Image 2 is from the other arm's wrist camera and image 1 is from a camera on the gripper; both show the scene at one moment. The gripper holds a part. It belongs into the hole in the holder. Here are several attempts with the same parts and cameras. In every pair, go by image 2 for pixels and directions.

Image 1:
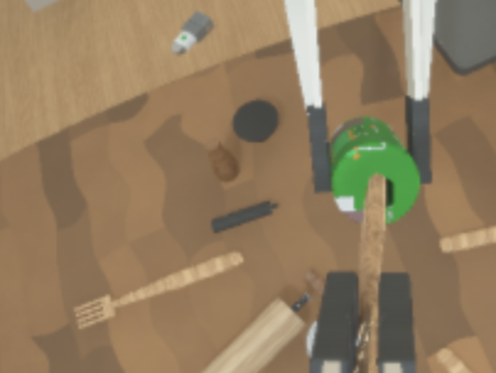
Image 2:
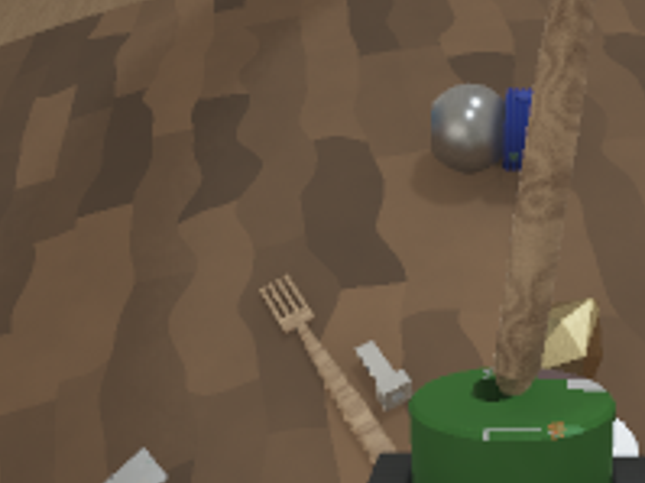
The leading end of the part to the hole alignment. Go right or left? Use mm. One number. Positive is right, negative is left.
-4.2
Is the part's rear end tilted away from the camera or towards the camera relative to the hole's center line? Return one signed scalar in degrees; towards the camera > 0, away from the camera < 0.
-0.7
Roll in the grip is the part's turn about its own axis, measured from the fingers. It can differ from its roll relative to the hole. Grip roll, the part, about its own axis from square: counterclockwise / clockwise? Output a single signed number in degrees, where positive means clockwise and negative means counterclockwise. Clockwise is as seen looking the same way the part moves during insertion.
15.2
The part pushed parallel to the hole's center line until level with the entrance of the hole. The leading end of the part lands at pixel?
(514, 398)

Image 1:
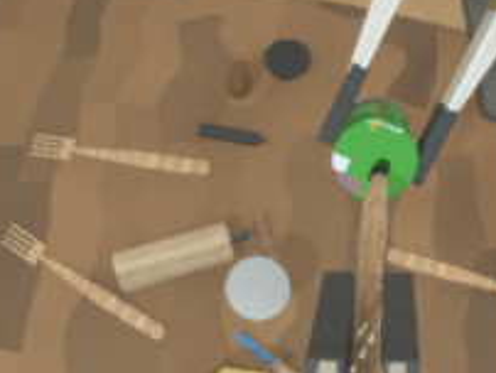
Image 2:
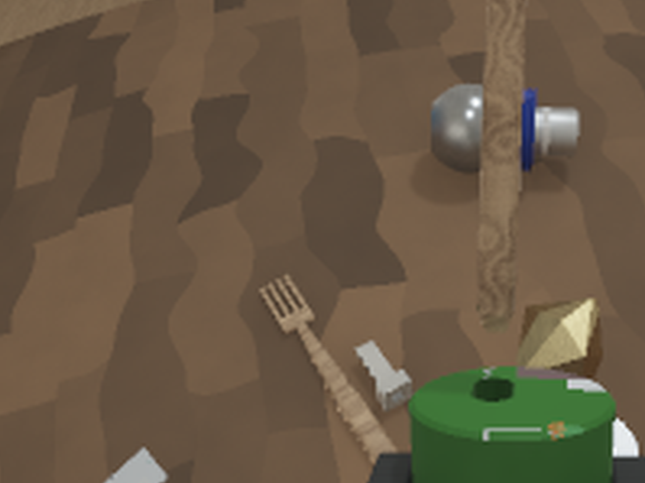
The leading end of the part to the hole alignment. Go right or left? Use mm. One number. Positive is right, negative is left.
-0.6
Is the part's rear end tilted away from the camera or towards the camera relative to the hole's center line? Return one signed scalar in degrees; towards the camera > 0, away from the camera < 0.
-1.2
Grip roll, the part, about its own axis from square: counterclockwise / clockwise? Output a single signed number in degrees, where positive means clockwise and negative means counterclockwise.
24.9
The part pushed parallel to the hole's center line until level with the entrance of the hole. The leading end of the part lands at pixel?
(496, 384)

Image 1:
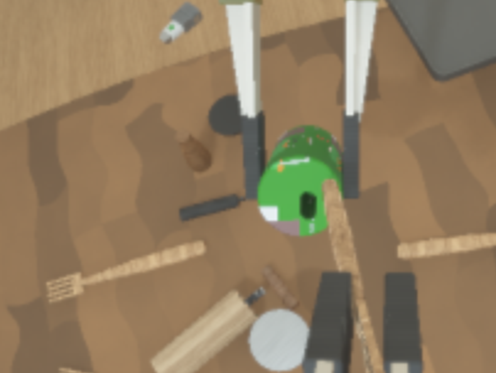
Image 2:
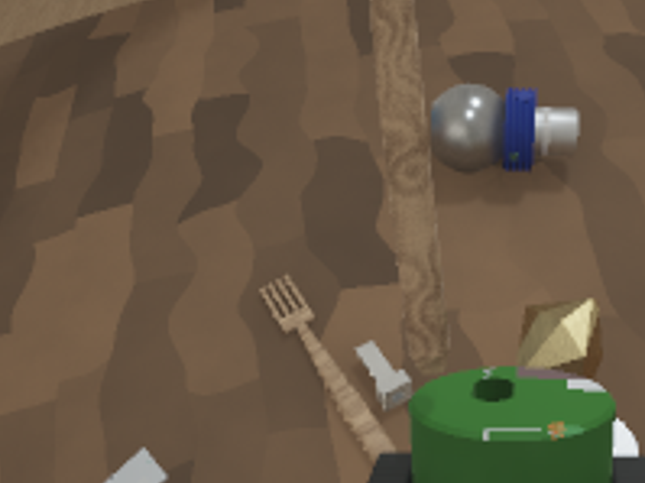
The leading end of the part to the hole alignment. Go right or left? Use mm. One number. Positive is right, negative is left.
11.7
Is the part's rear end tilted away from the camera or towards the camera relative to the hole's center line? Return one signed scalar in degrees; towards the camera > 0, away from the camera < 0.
1.1
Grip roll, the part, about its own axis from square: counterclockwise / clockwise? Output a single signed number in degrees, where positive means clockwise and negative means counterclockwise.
-5.6
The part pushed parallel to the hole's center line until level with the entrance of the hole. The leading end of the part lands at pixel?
(434, 406)

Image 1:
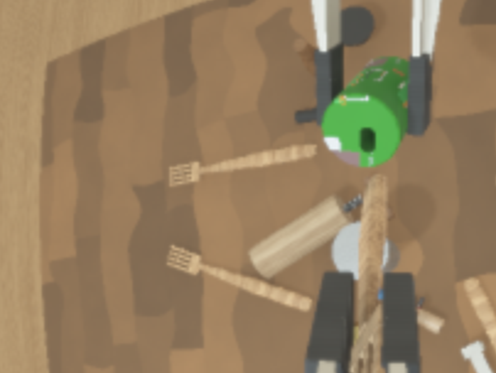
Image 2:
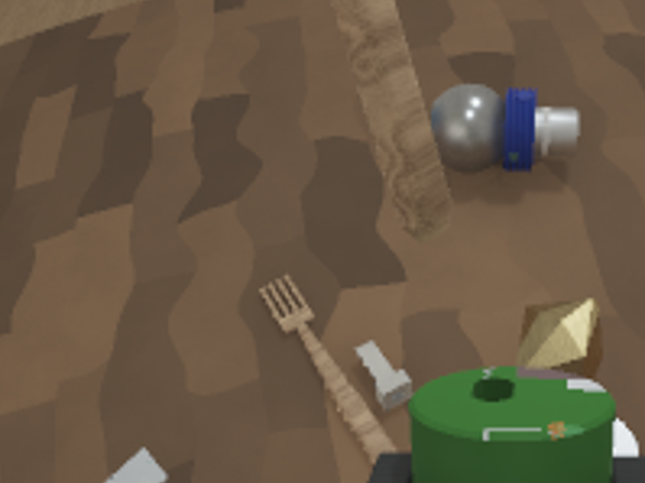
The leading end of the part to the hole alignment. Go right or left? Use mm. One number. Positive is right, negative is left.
11.8
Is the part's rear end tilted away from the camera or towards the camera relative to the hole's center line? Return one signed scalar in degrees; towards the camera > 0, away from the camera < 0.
10.3
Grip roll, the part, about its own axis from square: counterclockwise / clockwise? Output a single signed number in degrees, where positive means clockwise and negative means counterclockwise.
26.8
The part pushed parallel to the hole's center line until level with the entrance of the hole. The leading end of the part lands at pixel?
(436, 378)

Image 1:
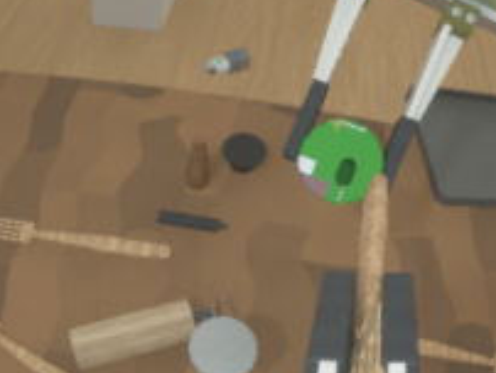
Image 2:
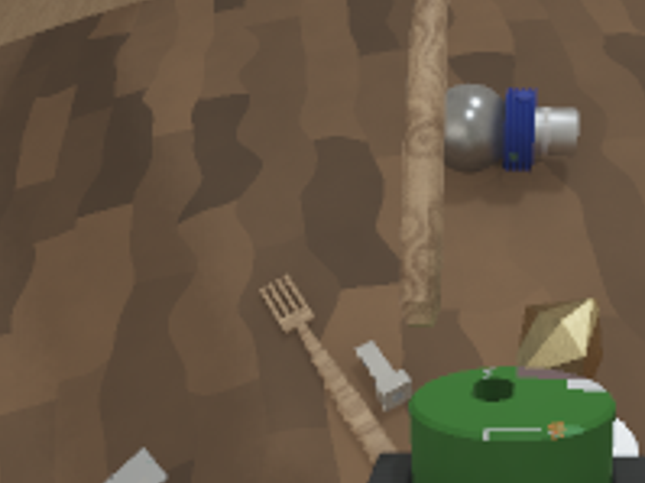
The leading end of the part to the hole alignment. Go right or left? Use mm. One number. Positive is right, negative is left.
14.4
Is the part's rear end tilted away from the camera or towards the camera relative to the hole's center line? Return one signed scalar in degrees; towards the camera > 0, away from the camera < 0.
-20.4
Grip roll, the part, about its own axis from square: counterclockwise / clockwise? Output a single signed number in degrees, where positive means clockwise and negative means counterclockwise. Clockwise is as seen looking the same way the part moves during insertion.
23.8
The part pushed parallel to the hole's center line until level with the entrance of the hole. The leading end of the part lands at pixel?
(422, 387)
